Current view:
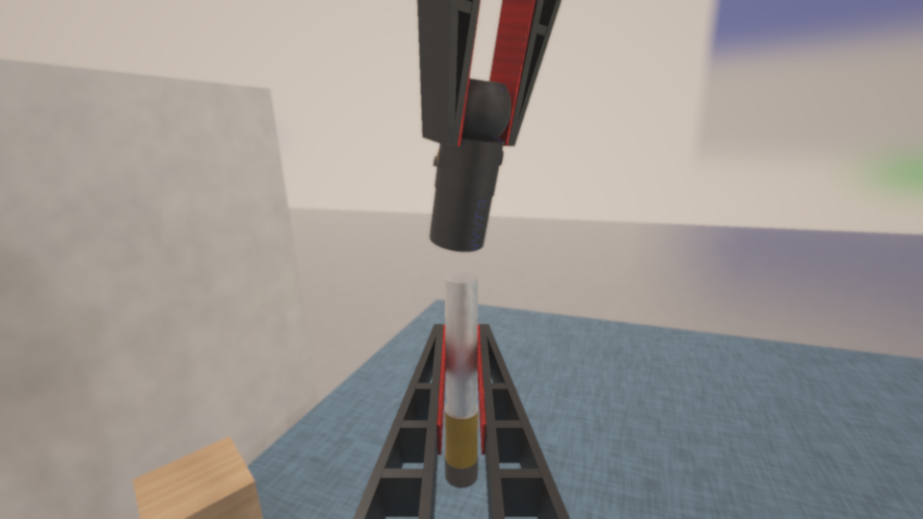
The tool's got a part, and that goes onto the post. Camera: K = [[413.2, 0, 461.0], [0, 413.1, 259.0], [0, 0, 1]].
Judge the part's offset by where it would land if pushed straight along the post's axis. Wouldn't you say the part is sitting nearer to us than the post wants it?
No
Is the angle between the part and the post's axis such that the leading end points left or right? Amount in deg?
8° left
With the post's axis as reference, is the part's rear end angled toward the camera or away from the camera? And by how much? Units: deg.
8° toward
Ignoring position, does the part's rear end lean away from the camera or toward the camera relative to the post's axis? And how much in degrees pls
8° toward
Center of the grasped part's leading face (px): (456, 241)
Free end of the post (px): (461, 277)
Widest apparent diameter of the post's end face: 33 px
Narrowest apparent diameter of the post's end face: 11 px
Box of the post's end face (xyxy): [445, 272, 477, 283]
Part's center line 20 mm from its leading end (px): (466, 174)
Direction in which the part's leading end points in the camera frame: [-0.15, 0.90, 0.41]
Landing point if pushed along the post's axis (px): (456, 273)
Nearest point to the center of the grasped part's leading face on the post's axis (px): (461, 244)
